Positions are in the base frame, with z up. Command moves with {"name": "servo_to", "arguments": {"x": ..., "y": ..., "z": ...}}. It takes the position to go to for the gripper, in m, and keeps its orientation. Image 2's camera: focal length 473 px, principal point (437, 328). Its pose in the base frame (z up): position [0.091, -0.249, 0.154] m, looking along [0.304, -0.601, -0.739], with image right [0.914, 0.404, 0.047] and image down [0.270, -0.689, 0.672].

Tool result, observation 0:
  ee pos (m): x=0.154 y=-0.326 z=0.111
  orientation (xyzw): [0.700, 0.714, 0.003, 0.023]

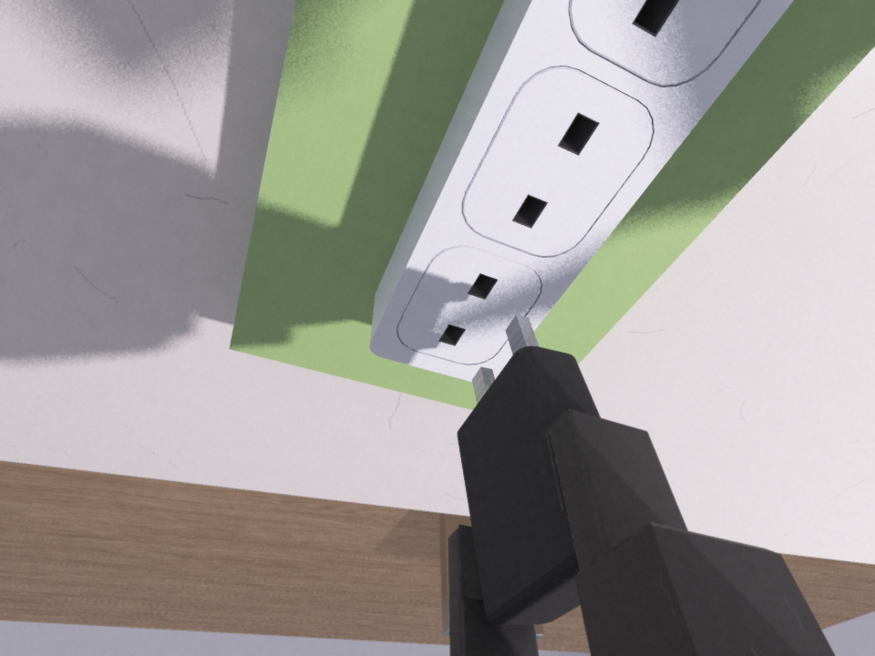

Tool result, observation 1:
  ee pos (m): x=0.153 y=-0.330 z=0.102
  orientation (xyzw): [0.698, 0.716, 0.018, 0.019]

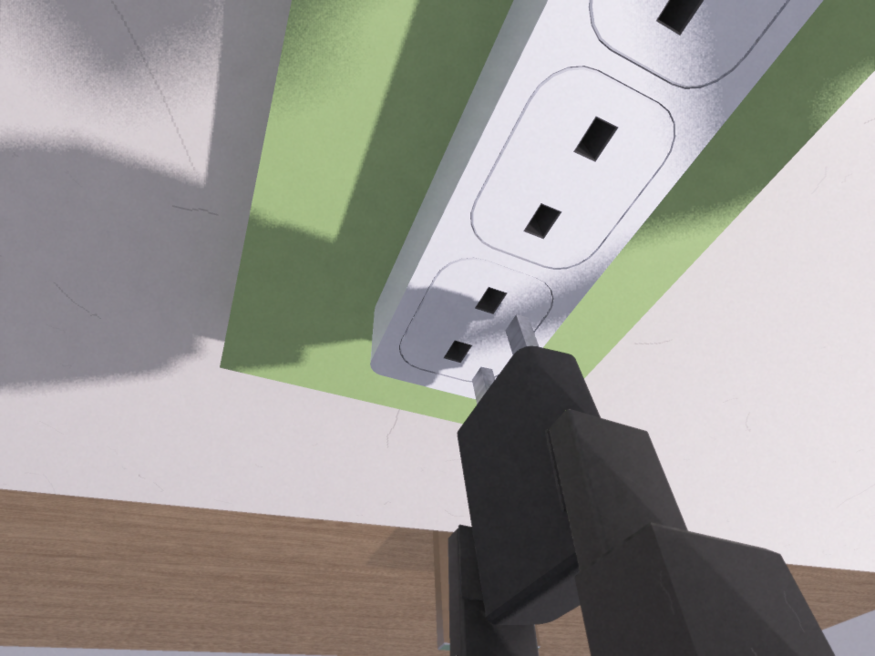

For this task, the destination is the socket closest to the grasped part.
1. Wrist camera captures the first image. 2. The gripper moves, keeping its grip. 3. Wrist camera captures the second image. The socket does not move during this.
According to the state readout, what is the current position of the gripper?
x=0.153 y=-0.330 z=0.102

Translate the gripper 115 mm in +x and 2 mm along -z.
{"name": "servo_to", "arguments": {"x": 0.268, "y": -0.330, "z": 0.100}}

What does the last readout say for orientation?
[0.698, 0.716, 0.018, 0.019]

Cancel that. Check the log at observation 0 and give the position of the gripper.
x=0.154 y=-0.326 z=0.111

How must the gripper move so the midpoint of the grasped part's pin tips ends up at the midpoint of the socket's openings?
{"name": "servo_to", "arguments": {"x": 0.146, "y": -0.330, "z": 0.095}}
